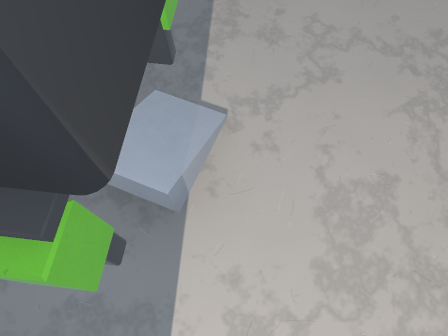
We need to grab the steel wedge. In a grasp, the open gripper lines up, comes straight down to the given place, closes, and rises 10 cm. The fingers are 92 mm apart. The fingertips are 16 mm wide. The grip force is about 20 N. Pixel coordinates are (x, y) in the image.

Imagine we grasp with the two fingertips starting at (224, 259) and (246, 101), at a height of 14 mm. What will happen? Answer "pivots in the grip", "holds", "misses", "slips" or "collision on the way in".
misses
